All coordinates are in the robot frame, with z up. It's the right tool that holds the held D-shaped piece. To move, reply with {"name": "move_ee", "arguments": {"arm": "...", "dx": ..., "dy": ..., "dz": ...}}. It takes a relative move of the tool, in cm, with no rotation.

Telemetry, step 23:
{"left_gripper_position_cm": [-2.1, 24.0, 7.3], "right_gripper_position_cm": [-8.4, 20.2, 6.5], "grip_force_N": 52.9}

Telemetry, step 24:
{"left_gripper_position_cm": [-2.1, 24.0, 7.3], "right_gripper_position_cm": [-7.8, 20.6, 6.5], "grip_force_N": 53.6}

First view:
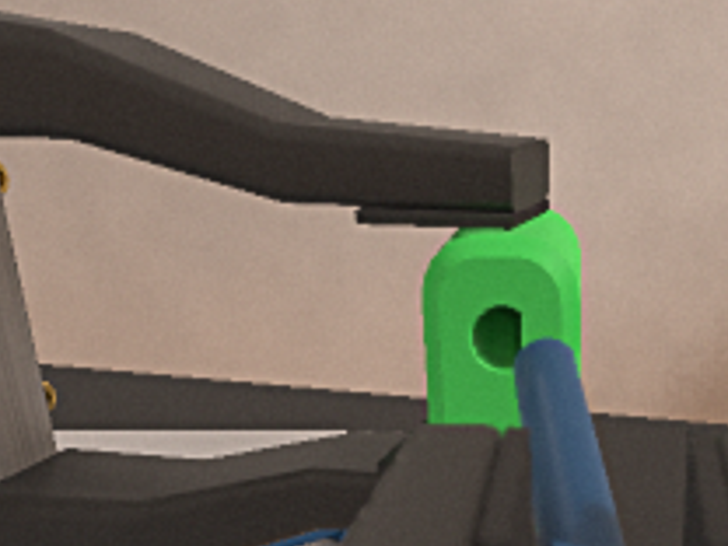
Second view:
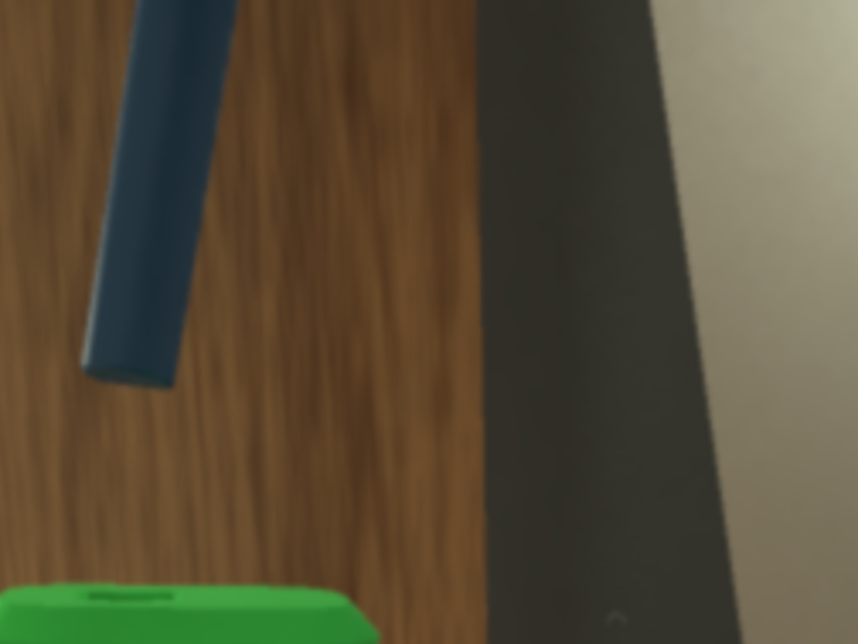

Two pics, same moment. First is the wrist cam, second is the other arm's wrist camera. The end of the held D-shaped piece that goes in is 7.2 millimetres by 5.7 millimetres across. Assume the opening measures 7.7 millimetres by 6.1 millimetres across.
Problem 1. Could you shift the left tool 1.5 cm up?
{"name": "move_ee", "arguments": {"arm": "left", "dx": 0.0, "dy": 0.0, "dz": 1.5}}
